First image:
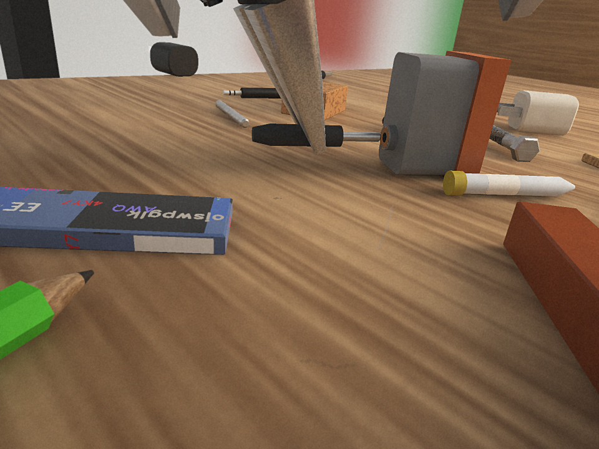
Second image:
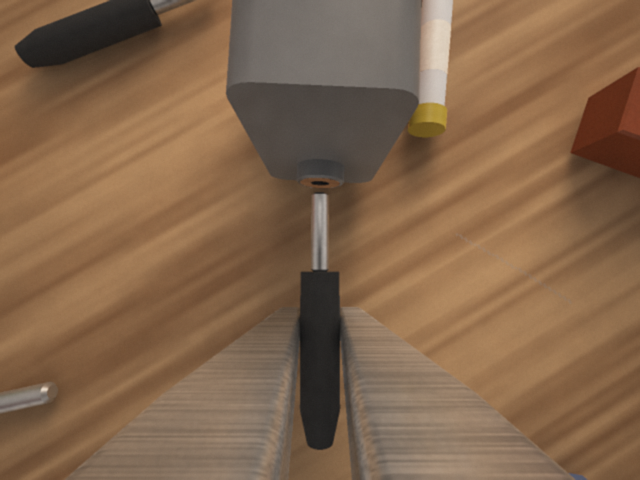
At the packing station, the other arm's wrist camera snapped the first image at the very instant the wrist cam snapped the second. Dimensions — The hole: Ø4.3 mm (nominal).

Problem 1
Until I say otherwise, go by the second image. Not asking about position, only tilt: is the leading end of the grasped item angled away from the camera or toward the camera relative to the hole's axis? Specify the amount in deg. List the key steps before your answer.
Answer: Leading end at (320, 193)
50 mm back along its center line: (320, 419)
If it were straight, that would be at (309, 418)
The difference has a component of 0.3 px toward the camera
At about 2.22 px/mm, that's 0.3 / 2.22 = 0.1 mm
Its back end leans asin(0.1 / 50) = 0° that way
=> 0°
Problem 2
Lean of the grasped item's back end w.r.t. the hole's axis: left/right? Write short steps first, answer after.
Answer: Leading end at (320, 193)
50 mm back along its center line: (320, 419)
If it were straight, that would be at (309, 418)
The difference has a component of 10.7 px right
At about 4.58 px/mm, that's 10.7 / 4.58 = 2.3 mm
Its back end leans asin(2.3 / 50) = 3° that way, so its leading end points left
=> Right
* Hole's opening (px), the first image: (384, 137)
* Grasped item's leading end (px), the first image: (379, 137)
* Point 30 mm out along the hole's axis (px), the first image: (317, 135)
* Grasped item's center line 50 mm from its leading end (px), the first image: (264, 134)
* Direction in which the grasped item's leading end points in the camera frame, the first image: [0.97, -0.02, 0.24]
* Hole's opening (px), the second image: (320, 183)
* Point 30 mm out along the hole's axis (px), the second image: (313, 315)
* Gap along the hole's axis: 2.3 mm
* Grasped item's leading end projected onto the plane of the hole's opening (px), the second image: (320, 183)
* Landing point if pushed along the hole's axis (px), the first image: (384, 137)
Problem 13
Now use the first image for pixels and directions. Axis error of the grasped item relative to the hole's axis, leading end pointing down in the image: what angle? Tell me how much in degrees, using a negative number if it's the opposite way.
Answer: -1
